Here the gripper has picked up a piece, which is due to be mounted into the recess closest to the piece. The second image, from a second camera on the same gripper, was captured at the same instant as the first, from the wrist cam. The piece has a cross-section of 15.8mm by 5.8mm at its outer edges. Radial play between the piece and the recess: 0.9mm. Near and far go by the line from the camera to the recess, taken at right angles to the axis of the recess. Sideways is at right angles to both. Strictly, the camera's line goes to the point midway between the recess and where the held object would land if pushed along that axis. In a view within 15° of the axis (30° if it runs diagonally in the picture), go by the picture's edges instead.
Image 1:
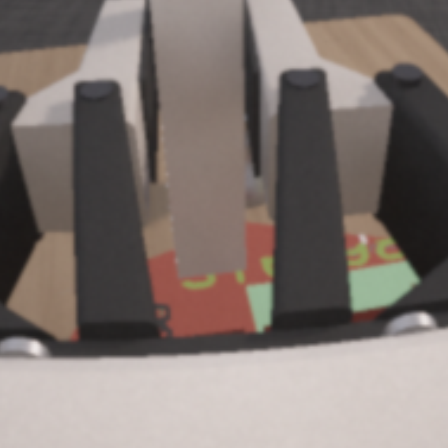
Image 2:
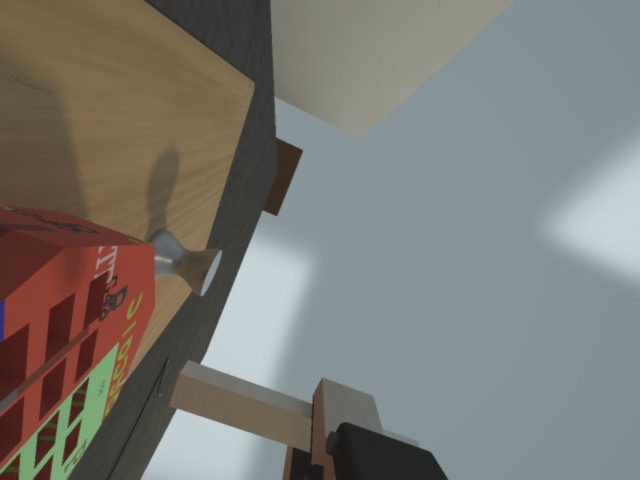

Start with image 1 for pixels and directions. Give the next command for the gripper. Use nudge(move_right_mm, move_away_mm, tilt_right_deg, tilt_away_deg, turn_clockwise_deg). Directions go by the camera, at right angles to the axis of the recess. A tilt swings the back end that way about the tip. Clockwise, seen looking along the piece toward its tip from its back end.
nudge(-0.6, 0.3, 0, 5, 0)

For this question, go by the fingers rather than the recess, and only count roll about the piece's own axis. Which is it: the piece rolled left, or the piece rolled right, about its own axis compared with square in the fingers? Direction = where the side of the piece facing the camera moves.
right
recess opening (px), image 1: (213, 343)
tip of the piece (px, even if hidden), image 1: (210, 266)
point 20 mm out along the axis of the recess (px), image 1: (209, 291)
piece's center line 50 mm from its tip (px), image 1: (200, 88)
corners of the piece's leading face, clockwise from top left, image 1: (177, 262), (240, 254), (244, 270), (179, 278)
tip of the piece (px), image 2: (177, 382)
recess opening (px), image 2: (86, 355)
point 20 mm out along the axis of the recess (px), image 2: (151, 373)
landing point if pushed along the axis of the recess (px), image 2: (85, 357)
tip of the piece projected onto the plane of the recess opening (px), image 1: (216, 344)
